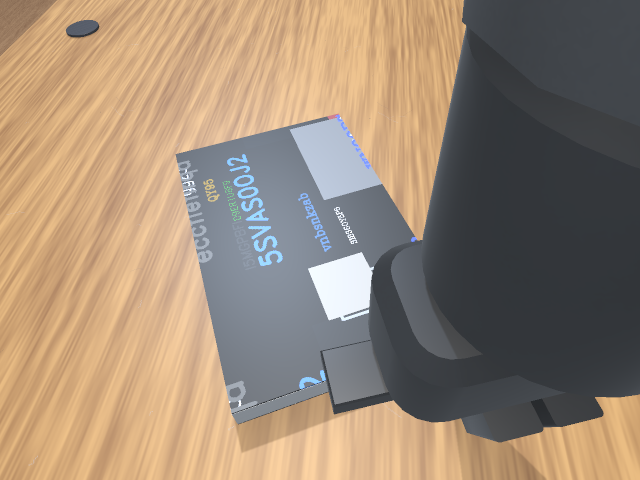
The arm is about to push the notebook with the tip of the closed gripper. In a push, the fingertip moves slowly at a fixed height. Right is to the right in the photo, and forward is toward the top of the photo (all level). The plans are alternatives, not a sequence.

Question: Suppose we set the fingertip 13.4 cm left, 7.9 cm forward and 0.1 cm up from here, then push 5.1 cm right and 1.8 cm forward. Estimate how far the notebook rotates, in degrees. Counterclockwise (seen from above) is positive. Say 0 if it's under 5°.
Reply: -14

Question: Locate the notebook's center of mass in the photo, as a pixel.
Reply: (299, 234)

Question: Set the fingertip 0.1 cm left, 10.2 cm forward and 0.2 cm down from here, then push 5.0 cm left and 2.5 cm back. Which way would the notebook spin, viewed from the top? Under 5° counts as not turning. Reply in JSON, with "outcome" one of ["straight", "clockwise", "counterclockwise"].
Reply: {"outcome": "clockwise"}

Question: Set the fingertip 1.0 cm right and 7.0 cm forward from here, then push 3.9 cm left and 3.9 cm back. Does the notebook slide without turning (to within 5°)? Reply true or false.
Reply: false

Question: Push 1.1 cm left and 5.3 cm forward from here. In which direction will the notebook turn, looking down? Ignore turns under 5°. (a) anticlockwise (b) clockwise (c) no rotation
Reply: a

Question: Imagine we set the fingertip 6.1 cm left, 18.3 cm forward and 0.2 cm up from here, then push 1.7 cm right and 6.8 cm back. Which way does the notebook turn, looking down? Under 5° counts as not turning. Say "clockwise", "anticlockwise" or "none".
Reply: clockwise
